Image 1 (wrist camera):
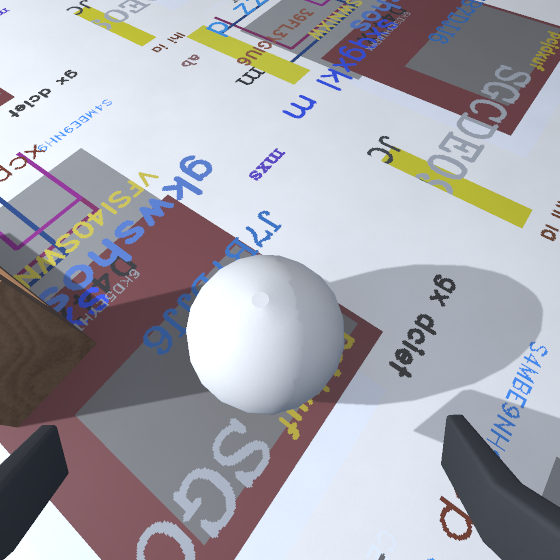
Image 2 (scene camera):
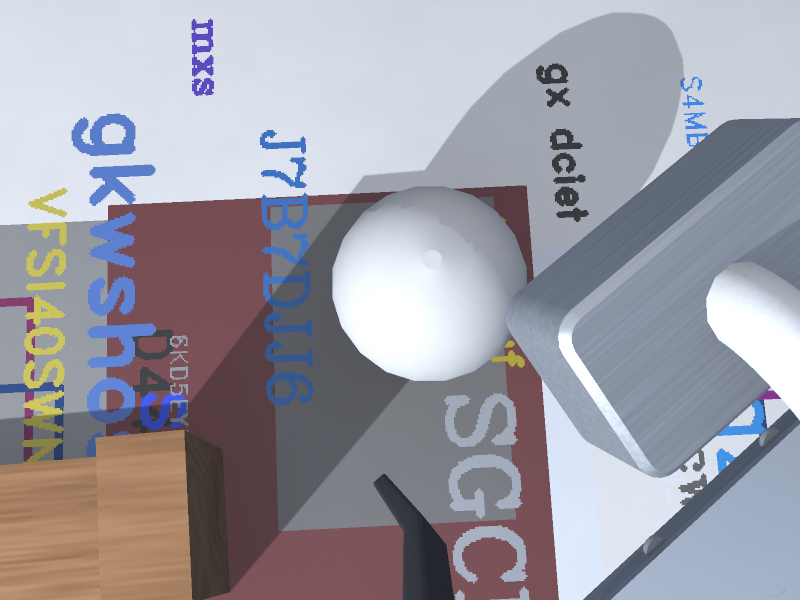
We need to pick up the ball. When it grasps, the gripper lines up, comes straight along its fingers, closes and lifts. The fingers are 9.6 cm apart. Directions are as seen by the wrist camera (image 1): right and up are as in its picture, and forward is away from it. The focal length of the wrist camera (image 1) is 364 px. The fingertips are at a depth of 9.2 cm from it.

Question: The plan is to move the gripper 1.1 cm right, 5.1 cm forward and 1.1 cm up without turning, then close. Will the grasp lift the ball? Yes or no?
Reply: Yes

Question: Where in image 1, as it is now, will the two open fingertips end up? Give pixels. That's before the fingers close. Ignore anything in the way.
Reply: (167, 361) and (412, 354)

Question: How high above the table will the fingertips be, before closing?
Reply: 2.5 cm
